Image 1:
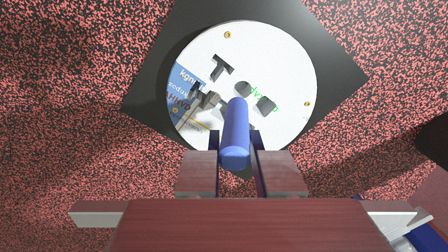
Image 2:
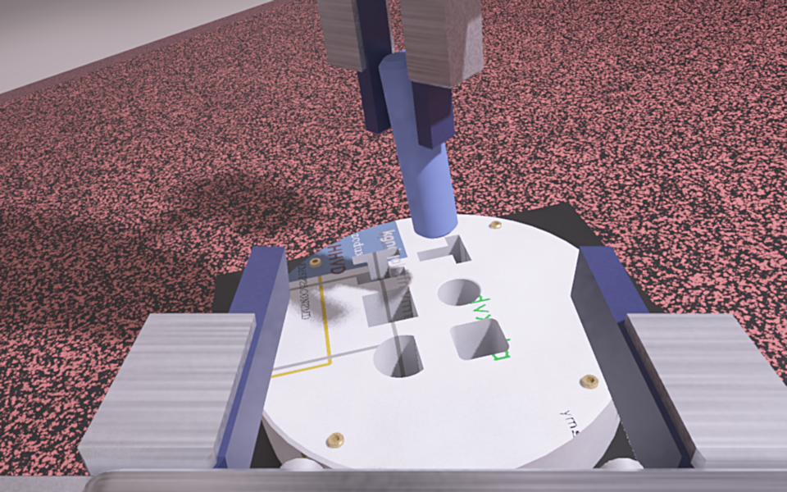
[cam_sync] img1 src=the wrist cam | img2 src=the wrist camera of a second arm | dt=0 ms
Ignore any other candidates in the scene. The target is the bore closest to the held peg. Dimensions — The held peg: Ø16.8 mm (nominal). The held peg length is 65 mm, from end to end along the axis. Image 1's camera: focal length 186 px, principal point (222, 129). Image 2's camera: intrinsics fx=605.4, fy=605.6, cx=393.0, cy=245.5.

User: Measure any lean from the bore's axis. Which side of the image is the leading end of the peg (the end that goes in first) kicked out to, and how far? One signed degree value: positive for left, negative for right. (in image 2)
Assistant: -4°

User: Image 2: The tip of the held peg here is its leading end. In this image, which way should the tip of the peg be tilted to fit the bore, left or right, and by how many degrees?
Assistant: Left, 4 degrees

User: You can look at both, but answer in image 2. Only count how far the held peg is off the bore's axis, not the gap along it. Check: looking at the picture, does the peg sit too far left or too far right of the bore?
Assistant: Too far left

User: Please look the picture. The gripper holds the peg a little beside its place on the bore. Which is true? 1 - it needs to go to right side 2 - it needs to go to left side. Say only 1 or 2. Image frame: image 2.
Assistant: 1

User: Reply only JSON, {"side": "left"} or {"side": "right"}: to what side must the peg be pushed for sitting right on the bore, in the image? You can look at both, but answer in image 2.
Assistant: {"side": "right"}

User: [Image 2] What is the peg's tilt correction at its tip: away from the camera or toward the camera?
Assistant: The tip needs 4° away from the camera.

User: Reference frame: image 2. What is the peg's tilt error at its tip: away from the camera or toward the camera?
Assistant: The tip is off by 4° toward the camera.

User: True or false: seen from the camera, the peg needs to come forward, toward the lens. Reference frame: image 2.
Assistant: True

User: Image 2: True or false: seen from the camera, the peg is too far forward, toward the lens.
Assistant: False
